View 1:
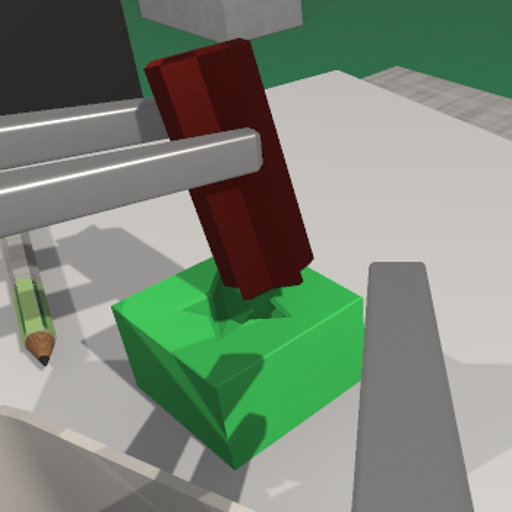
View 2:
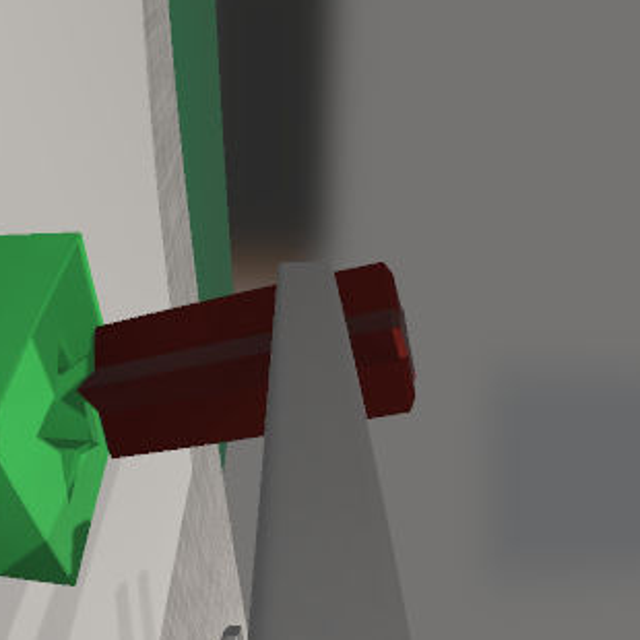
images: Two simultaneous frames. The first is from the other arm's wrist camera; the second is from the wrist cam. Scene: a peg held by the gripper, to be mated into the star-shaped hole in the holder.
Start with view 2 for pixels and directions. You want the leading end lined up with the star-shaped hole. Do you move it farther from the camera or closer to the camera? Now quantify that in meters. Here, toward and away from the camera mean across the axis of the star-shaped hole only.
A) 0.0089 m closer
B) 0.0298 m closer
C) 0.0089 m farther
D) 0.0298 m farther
A

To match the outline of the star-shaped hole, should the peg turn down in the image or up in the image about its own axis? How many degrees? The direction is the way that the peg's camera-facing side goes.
15° down

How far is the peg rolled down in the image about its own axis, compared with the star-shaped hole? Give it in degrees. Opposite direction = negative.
-15

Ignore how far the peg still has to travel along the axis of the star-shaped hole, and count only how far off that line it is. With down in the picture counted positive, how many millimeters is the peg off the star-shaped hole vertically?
-3.8 mm

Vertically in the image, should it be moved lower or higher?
Lower

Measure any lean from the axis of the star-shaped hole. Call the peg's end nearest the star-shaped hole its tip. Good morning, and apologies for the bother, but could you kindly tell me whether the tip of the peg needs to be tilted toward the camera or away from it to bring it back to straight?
Toward

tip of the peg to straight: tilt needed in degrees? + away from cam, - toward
-13°

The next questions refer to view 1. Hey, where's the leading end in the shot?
(271, 281)

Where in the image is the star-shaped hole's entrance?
(237, 300)

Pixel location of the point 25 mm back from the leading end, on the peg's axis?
(241, 190)

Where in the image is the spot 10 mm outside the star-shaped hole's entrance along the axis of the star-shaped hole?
(232, 269)

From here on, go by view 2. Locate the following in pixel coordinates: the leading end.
(108, 393)

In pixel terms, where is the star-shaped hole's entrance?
(73, 412)

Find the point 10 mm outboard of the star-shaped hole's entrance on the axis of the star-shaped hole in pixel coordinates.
(125, 415)

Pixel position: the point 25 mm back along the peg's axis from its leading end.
(226, 371)

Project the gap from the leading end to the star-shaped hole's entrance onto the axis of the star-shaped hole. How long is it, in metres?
0.0038 m

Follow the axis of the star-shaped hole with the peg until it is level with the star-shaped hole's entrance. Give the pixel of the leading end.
(90, 393)

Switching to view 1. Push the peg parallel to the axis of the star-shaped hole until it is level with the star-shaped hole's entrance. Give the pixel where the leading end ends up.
(273, 293)
